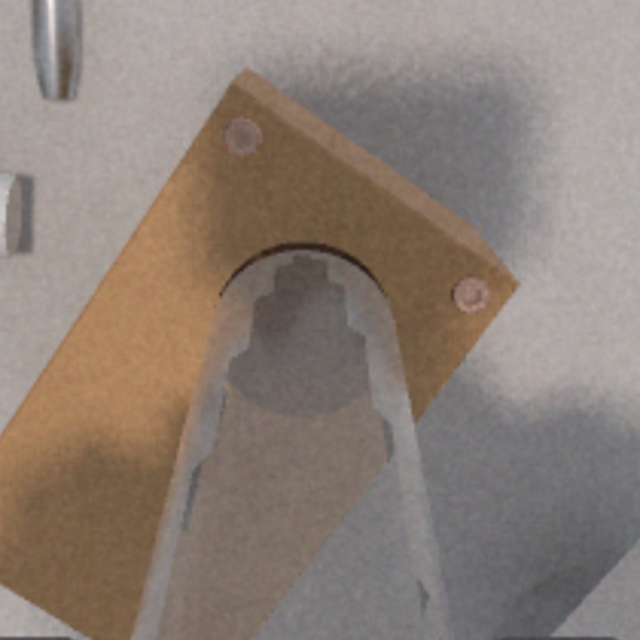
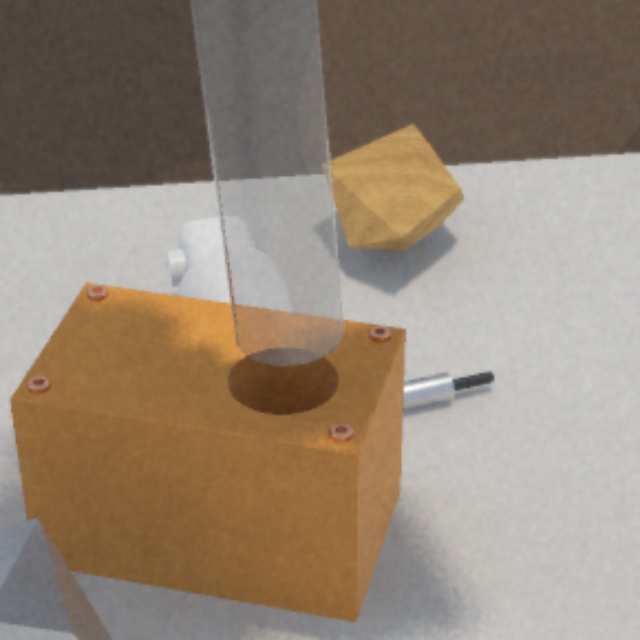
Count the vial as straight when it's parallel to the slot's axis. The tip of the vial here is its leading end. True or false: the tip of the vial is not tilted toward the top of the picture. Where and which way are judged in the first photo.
False

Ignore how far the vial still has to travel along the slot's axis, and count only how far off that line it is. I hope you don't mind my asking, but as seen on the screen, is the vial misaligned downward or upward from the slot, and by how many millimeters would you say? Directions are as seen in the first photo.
Upward, 2.0 mm

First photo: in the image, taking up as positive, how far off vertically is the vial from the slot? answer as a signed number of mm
+2.0 mm
